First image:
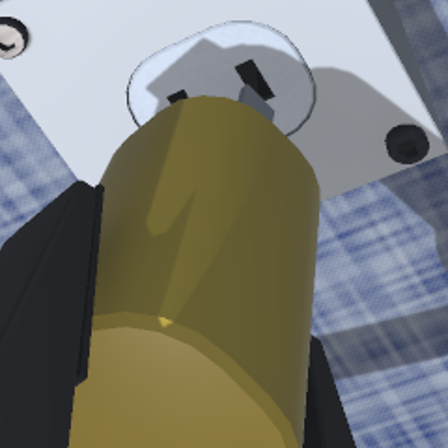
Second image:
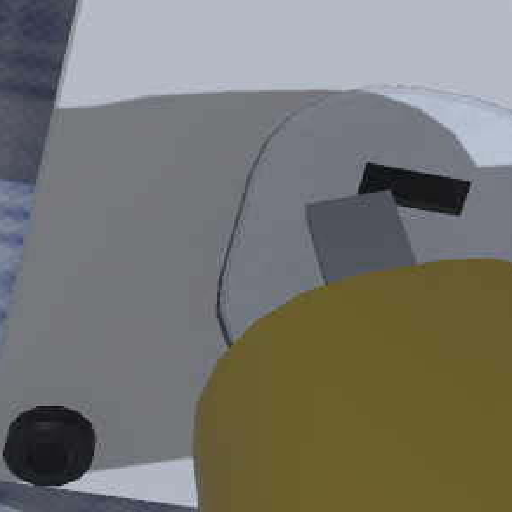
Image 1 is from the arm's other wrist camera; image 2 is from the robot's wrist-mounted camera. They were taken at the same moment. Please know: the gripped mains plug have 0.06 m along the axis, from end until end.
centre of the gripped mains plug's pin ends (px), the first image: (230, 121)
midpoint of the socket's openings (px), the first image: (220, 96)
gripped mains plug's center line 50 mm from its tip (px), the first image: (161, 368)
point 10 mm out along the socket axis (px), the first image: (219, 135)
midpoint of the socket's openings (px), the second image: (392, 255)
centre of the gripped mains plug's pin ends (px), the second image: (351, 272)
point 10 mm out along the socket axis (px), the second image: (397, 345)
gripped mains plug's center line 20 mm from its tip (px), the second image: (409, 458)
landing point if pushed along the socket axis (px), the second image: (350, 249)
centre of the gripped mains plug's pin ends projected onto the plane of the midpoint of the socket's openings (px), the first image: (230, 111)
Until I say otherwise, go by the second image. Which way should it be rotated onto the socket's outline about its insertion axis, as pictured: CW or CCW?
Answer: CW
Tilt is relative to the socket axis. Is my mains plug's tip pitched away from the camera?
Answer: Yes.
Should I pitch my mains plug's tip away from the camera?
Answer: No.
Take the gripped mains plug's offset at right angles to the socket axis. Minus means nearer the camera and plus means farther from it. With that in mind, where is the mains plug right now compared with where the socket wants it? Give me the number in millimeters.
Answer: -0.8 mm
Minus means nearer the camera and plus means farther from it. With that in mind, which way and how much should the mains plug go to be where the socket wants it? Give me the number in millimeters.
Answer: +0.8 mm
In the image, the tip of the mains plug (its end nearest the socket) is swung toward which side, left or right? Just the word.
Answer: left
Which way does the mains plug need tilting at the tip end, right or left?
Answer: Right
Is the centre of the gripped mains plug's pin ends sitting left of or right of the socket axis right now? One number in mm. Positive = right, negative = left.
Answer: -3.1
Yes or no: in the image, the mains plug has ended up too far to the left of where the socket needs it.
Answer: Yes
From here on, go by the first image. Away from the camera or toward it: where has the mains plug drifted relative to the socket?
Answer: Away from it
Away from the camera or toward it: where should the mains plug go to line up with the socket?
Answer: Toward it
